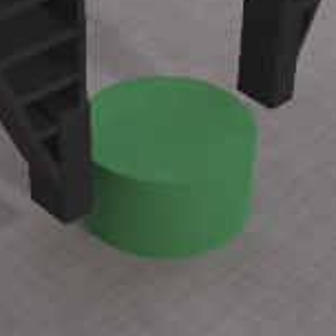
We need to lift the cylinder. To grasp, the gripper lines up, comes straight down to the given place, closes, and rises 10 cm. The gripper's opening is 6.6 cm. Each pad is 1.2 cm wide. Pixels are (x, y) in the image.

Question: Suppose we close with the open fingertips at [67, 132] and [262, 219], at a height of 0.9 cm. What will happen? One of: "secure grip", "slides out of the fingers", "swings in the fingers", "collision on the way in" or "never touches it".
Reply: secure grip
